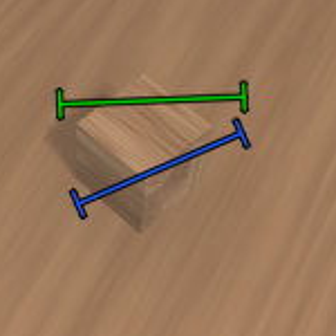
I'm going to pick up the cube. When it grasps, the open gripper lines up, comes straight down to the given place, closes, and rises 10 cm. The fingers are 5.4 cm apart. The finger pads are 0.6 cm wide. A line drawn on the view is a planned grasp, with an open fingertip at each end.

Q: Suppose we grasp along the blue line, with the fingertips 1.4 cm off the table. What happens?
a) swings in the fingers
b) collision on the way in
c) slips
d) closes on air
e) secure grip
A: e
